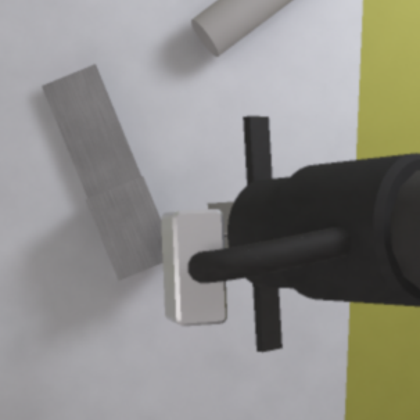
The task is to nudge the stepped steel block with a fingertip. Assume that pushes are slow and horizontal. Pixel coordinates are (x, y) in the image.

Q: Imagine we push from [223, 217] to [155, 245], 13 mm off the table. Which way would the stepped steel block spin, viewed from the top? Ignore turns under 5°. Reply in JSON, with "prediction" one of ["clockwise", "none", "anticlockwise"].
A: {"prediction": "clockwise"}
